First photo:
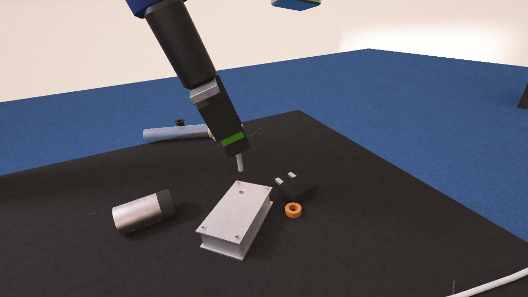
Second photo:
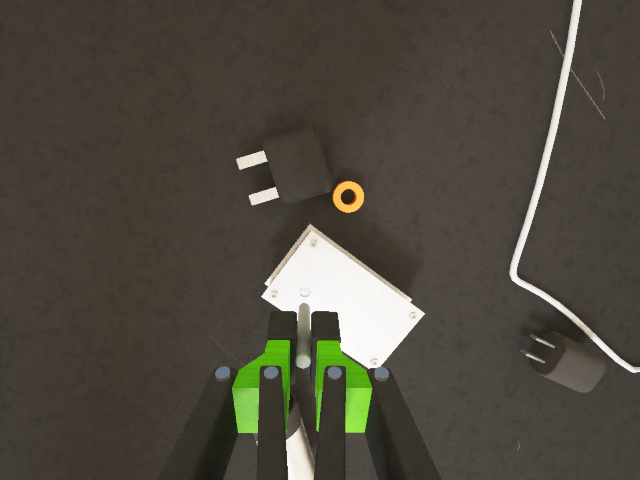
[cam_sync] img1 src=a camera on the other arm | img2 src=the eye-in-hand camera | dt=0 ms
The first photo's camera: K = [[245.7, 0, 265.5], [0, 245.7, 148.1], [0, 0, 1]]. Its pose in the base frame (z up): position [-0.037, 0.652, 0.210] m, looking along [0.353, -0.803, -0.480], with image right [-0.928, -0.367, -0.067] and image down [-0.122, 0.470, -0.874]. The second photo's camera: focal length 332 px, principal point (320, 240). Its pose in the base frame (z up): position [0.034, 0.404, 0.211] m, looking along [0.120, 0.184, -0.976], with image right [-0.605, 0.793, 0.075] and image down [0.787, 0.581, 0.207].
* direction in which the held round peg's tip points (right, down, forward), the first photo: [0.08, 0.89, 0.45]
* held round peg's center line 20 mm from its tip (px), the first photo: (238, 155)
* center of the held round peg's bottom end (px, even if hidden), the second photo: (304, 307)
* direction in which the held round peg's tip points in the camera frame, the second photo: [-0.04, -0.21, 0.98]
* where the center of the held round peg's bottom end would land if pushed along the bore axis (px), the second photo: (302, 287)
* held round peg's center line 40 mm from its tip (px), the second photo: (303, 349)
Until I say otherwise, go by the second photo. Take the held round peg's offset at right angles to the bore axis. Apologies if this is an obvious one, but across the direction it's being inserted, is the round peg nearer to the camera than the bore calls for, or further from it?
nearer
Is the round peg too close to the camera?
Yes.
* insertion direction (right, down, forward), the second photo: [-0.08, -0.21, 0.98]
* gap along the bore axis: 0.0296 m
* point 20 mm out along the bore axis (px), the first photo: (239, 178)
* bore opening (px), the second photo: (305, 292)
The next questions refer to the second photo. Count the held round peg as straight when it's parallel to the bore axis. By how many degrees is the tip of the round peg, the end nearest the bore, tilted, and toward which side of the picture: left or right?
2° to the right
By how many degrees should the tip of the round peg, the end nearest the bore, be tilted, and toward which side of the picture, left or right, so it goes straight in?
2° to the left
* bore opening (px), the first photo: (241, 192)
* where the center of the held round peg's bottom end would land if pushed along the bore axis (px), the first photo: (243, 190)
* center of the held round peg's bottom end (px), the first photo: (241, 170)
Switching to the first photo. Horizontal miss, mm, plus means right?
2.8 mm
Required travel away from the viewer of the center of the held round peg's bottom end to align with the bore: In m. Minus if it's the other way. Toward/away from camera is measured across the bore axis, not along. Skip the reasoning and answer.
-0.0016
